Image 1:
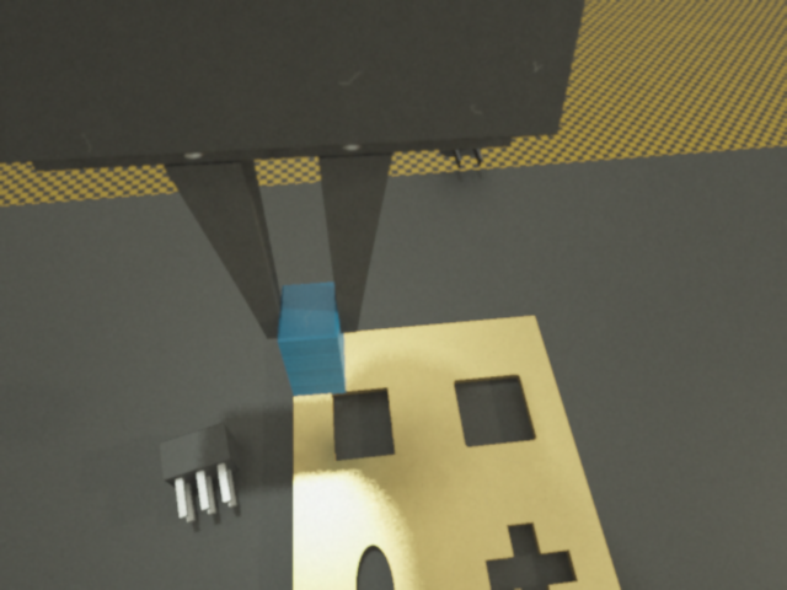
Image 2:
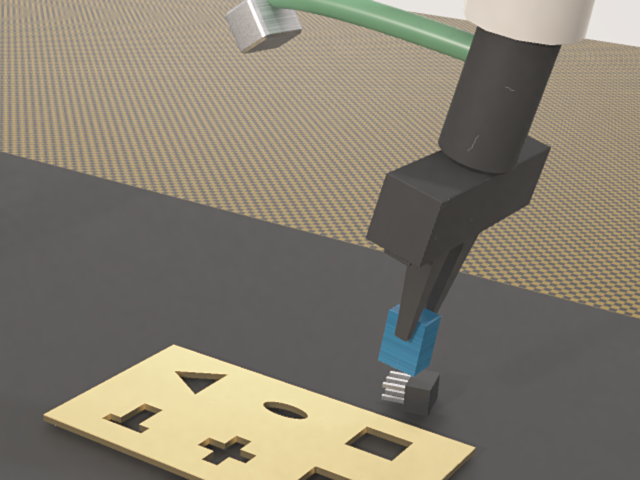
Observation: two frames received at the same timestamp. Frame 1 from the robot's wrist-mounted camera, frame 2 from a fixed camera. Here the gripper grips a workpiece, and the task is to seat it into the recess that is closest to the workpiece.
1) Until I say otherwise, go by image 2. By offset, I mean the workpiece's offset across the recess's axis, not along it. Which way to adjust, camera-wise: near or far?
Near.
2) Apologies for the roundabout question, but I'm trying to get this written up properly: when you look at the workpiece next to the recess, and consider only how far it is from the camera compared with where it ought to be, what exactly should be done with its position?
Move it closer to the camera
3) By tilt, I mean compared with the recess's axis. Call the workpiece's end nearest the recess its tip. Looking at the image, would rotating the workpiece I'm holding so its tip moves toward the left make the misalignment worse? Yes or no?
Yes
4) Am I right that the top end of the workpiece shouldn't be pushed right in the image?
Yes
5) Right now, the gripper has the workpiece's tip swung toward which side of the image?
Left
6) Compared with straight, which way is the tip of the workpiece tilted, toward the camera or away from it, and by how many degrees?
Away from the camera, 3°
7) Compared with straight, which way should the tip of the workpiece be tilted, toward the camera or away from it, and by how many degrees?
Toward the camera, 3°
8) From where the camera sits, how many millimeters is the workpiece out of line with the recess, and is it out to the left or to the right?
9.8 mm, to the right
